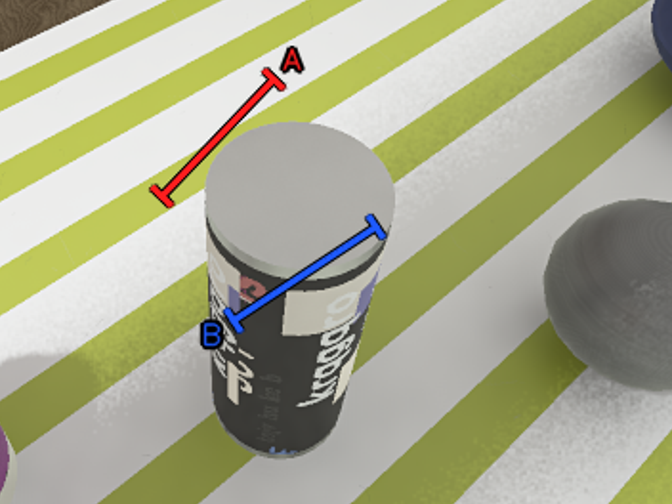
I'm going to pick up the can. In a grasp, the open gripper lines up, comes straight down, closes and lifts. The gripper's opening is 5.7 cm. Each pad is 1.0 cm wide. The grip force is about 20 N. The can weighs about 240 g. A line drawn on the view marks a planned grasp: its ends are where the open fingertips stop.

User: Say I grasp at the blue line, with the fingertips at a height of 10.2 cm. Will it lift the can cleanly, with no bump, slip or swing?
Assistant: Yes
